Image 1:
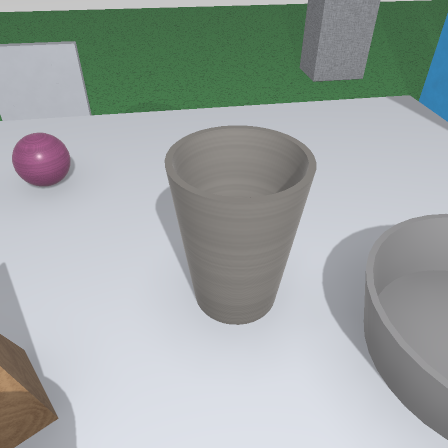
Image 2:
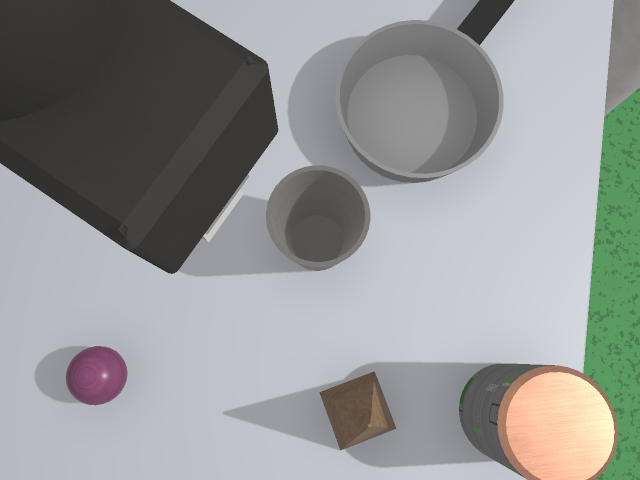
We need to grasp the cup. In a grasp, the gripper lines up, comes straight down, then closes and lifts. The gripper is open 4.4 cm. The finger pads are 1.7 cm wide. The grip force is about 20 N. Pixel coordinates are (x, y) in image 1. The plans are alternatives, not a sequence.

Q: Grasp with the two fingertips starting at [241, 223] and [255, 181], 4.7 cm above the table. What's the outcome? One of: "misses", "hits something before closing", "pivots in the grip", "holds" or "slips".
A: holds

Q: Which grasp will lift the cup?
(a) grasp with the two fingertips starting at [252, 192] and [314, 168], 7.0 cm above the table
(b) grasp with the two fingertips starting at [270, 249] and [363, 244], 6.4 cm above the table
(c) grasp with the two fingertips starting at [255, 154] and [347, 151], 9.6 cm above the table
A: (a)

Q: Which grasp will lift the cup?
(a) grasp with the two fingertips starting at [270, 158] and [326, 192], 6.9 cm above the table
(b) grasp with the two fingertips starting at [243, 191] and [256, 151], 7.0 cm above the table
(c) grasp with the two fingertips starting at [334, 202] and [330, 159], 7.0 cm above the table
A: (b)

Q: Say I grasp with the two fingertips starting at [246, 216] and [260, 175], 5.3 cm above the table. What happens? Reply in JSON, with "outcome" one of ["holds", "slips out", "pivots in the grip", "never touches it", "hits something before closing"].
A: {"outcome": "holds"}

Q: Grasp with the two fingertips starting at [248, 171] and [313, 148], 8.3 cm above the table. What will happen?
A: It's held firmly, and lifts cleanly.
